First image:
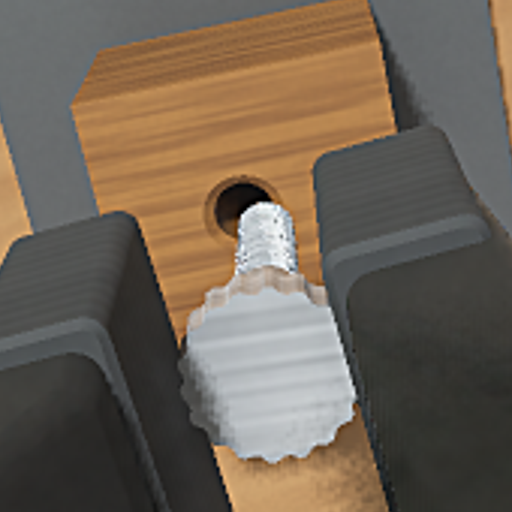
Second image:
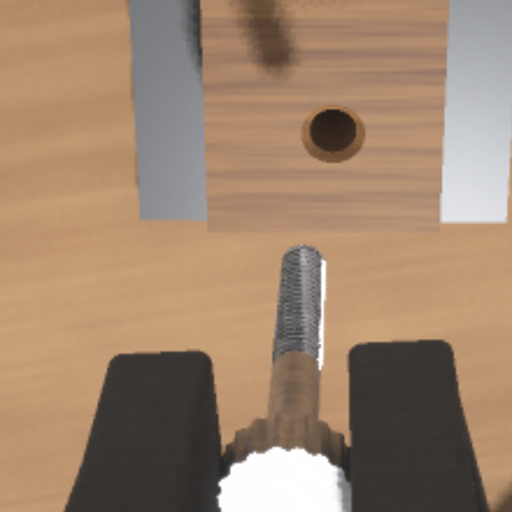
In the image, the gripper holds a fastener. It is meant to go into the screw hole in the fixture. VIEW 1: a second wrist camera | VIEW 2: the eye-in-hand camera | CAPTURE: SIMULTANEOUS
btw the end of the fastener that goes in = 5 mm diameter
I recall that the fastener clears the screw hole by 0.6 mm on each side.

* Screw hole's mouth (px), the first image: (244, 214)
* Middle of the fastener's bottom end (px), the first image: (265, 229)
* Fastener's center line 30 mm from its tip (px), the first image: (269, 350)
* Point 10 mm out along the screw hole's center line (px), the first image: (242, 247)
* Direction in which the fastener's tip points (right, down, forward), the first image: [-0.01, -0.35, 0.94]
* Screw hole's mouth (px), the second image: (333, 134)
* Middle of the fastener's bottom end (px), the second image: (303, 262)
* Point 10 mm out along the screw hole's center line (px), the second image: (333, 171)
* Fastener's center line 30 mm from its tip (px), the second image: (290, 460)
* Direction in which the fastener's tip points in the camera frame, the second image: [0.03, -0.36, 0.93]
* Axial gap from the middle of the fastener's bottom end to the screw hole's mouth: 21.7 mm
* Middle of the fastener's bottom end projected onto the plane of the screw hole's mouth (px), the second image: (306, 170)
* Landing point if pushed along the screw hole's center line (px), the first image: (267, 158)

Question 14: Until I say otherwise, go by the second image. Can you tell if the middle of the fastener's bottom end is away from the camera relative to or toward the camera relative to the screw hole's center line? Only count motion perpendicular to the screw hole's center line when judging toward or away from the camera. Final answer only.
Away

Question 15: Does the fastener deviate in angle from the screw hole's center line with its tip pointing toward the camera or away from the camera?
Toward

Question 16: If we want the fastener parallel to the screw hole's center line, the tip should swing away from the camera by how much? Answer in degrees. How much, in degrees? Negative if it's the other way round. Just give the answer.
+3

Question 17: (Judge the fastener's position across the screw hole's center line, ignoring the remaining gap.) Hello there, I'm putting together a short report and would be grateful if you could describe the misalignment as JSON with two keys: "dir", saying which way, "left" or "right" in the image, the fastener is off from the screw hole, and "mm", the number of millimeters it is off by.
{"dir": "left", "mm": 3.5}

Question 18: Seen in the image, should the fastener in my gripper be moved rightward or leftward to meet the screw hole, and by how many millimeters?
Rightward, 3.5 mm

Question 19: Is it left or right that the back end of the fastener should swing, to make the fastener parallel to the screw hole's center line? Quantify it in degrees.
Right, 1°
